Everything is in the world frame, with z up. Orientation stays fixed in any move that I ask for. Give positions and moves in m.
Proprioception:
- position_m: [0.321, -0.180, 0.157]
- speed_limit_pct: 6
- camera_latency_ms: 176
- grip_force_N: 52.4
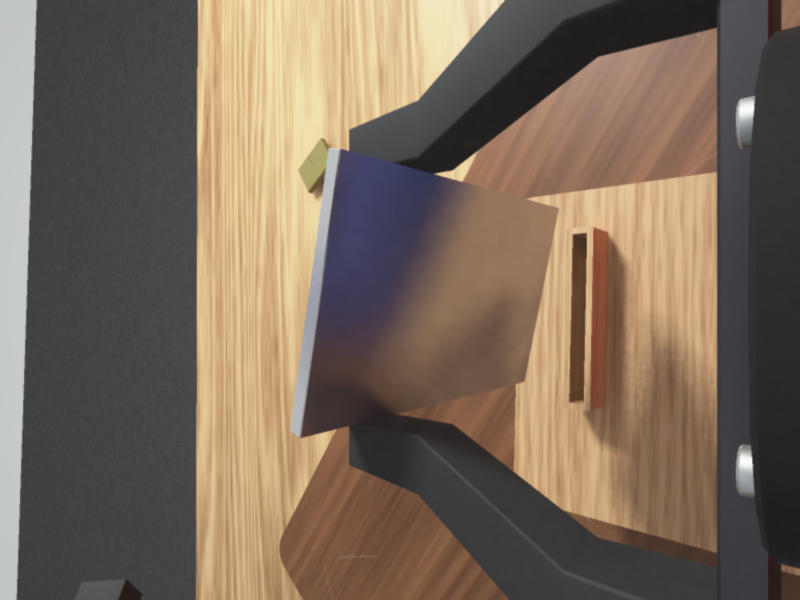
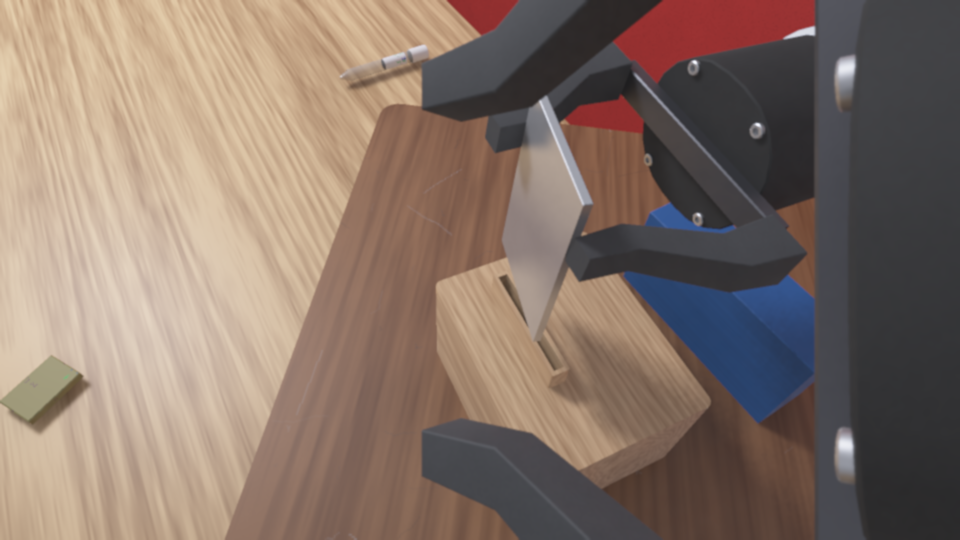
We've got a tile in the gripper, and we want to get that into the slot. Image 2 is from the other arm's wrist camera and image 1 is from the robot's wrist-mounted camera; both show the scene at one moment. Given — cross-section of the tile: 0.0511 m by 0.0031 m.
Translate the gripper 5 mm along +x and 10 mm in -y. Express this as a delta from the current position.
[0.005, -0.010, 0.000]
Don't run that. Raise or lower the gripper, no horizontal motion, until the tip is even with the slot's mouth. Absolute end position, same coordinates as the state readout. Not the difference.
[0.321, -0.180, 0.138]
